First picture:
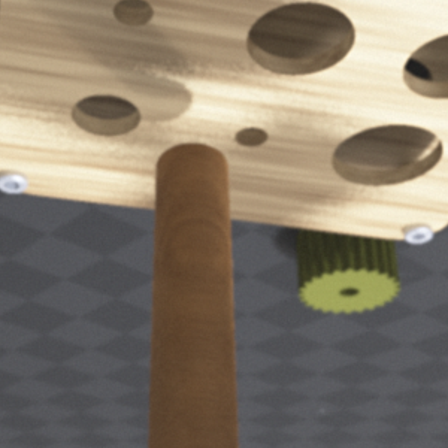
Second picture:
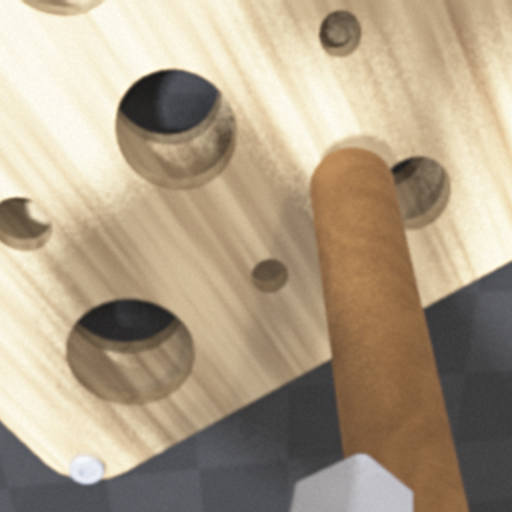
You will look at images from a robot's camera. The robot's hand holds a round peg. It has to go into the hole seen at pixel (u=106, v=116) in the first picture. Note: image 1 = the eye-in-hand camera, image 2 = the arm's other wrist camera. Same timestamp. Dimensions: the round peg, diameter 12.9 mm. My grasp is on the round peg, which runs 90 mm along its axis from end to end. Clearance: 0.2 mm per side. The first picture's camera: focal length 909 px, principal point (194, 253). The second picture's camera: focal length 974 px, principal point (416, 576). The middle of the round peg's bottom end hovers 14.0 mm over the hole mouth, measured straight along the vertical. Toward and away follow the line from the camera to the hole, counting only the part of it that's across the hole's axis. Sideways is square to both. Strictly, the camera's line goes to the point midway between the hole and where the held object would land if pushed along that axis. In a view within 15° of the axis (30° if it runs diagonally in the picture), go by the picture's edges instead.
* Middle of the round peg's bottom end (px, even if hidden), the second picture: (351, 183)
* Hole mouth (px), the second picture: (414, 194)
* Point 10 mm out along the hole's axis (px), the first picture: (103, 159)
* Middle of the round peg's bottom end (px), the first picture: (192, 163)
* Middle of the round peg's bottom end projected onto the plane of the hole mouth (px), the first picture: (192, 100)
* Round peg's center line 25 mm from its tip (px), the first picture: (192, 276)
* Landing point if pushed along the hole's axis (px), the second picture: (332, 144)
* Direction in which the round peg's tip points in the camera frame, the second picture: [-0.14, -0.79, 0.60]

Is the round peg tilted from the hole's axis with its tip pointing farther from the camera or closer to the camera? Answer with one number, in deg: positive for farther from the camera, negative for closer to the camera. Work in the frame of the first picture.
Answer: 9
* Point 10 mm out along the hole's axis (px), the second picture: (430, 221)

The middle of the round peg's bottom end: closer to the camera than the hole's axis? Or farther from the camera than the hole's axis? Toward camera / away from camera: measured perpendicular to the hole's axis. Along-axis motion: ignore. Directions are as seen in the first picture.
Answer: Closer

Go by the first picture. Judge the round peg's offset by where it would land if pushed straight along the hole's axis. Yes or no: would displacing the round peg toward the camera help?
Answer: No
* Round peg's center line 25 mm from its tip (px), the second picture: (368, 283)

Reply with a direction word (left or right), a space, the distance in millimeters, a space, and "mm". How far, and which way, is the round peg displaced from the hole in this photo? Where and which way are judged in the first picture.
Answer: right 16.1 mm

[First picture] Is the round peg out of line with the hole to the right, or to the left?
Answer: right
